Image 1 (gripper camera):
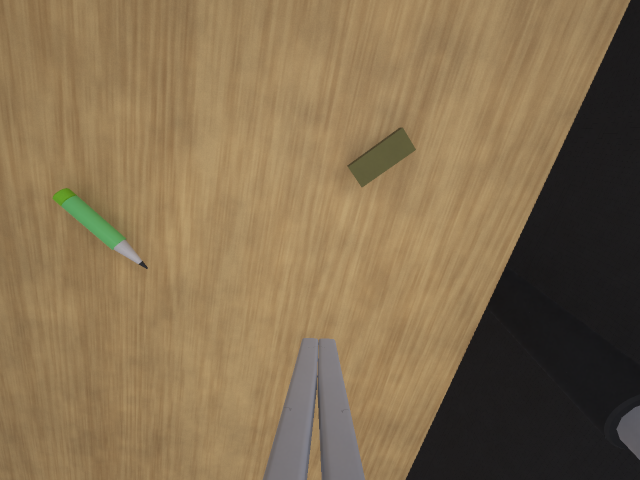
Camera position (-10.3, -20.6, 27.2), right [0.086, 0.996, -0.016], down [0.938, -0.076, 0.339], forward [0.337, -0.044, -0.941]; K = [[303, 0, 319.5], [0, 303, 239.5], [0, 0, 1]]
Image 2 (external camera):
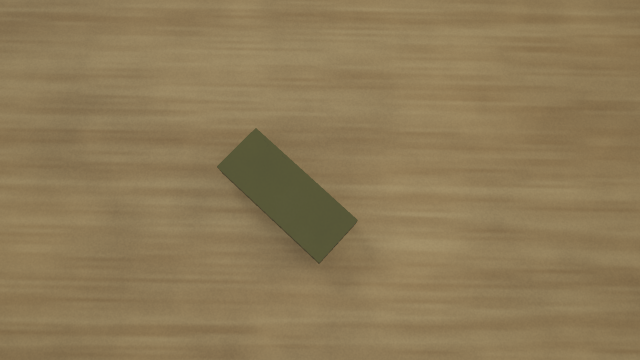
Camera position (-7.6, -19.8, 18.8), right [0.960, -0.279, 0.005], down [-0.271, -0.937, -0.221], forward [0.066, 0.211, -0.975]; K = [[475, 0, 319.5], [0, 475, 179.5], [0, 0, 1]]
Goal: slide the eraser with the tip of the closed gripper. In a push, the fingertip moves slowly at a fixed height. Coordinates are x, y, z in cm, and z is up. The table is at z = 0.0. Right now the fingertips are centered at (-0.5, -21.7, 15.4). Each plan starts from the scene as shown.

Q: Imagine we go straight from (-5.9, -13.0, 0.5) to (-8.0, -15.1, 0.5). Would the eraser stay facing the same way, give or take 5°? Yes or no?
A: No

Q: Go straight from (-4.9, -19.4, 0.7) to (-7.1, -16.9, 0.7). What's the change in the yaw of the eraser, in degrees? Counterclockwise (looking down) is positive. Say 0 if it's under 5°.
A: 0

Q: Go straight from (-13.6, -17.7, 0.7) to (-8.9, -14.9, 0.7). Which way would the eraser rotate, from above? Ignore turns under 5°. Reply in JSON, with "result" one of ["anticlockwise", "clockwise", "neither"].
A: {"result": "clockwise"}

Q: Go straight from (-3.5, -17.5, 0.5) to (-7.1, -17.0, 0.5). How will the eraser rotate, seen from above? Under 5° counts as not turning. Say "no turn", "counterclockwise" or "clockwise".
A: clockwise

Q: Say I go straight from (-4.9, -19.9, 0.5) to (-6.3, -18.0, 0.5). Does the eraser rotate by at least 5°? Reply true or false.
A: false

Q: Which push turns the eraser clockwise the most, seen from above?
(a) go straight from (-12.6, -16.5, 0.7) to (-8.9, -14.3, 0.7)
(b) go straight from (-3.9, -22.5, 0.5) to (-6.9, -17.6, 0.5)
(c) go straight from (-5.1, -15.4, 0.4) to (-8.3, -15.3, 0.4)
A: (a)
